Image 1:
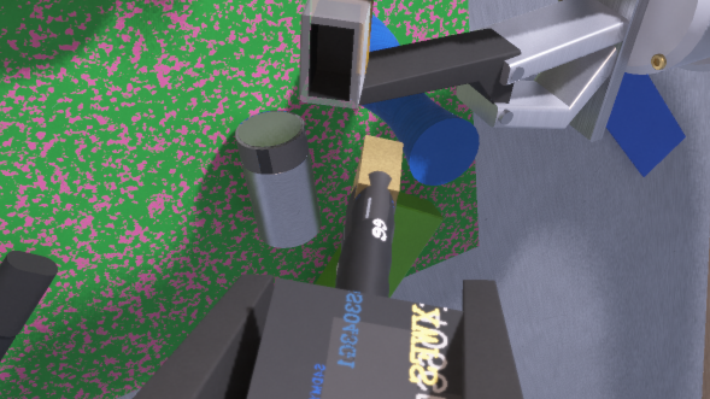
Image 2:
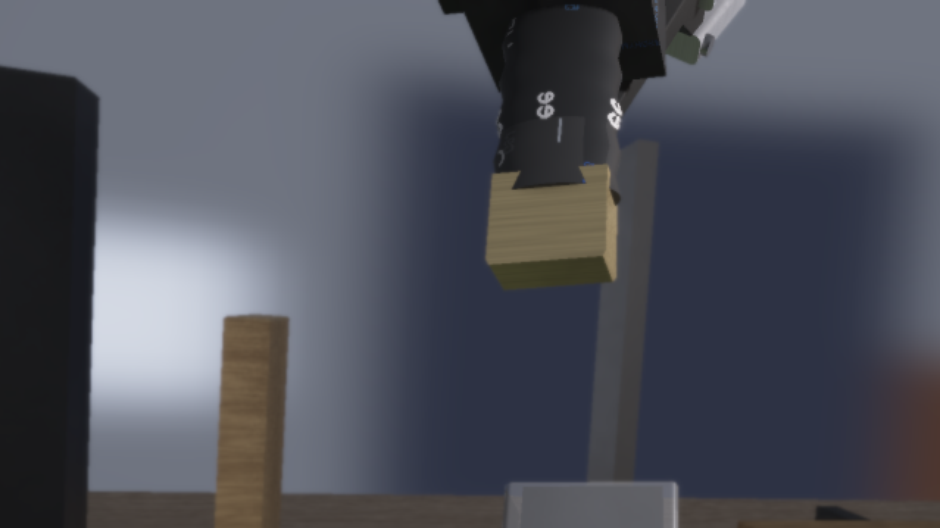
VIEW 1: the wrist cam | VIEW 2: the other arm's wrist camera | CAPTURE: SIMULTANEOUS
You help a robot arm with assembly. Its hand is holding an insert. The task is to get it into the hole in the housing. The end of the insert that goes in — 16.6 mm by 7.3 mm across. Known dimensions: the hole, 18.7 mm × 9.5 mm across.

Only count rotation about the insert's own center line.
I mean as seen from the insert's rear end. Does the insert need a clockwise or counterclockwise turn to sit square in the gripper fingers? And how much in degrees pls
Counterclockwise, 15°

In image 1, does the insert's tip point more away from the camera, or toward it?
Away
